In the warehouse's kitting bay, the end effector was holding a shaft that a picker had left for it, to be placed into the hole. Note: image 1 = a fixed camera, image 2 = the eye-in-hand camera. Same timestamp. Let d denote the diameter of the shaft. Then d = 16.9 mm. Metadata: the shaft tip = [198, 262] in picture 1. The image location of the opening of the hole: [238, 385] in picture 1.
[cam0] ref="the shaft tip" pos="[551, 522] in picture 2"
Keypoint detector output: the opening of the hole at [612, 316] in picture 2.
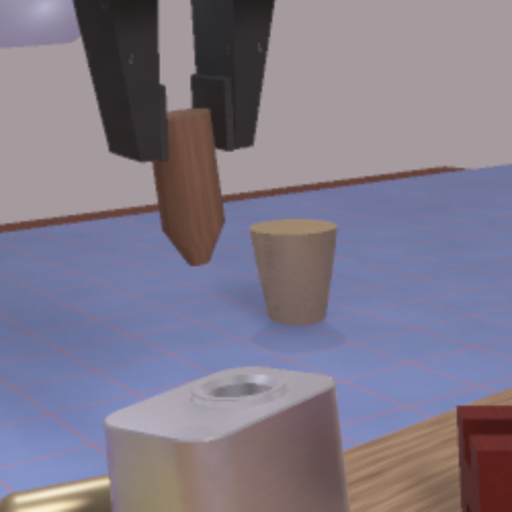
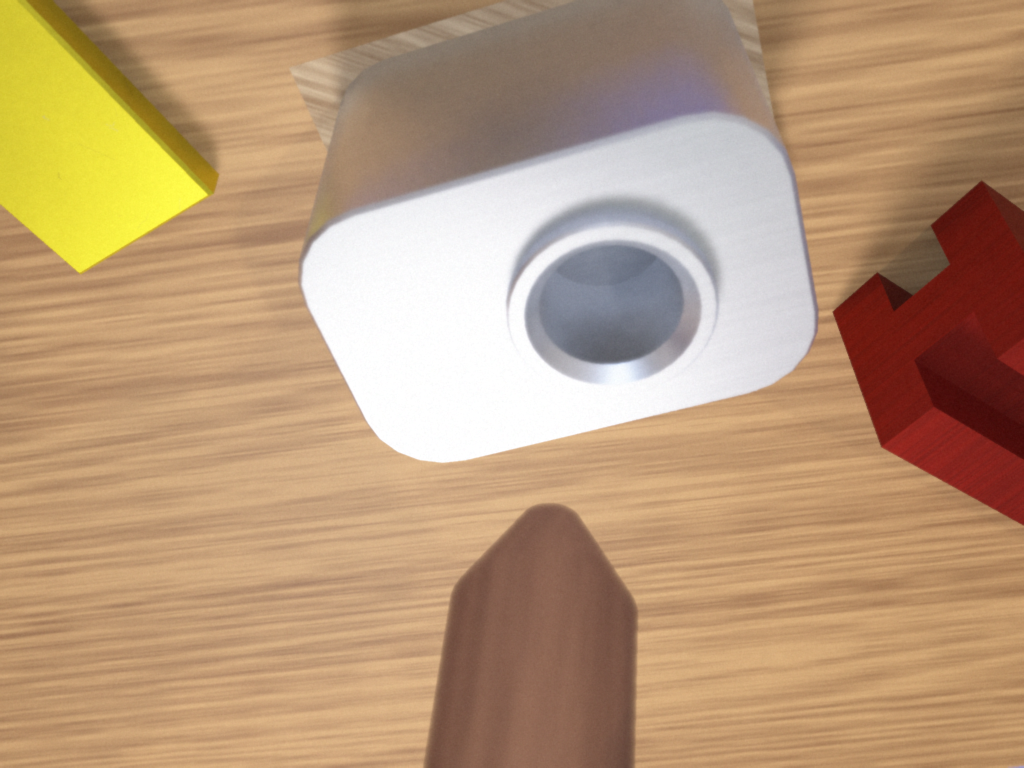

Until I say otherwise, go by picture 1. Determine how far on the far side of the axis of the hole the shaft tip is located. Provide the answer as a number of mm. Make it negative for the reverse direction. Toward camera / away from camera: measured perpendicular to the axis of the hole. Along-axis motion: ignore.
-4.5
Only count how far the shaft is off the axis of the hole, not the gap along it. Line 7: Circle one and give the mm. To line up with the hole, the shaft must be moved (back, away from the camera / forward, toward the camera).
Back, away from the camera, 4.5 mm
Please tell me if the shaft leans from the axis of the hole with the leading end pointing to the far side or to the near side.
far side
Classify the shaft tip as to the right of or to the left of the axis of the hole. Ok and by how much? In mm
left, 6.9 mm
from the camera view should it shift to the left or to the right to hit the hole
to the right
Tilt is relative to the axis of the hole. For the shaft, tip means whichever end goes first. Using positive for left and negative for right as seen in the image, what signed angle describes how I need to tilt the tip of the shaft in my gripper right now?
2°
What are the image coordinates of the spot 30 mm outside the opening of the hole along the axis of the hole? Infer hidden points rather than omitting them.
[225, 270]
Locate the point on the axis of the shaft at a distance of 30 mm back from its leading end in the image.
[182, 150]
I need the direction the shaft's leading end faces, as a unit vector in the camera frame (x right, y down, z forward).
[0.14, 0.99, 0.05]
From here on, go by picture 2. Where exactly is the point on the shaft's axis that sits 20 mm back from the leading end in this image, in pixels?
[534, 710]
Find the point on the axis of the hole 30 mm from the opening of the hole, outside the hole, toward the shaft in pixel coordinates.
[634, 492]
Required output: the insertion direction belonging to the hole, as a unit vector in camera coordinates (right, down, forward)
[-0.01, -0.63, 0.78]
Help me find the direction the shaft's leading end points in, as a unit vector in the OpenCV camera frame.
[0.09, -0.71, 0.70]
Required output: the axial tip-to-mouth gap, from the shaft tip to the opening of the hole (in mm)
33.5 mm
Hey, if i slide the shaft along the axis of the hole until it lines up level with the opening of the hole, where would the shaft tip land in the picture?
[543, 320]
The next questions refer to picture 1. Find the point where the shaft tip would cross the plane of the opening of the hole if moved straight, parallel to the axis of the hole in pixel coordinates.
[213, 392]
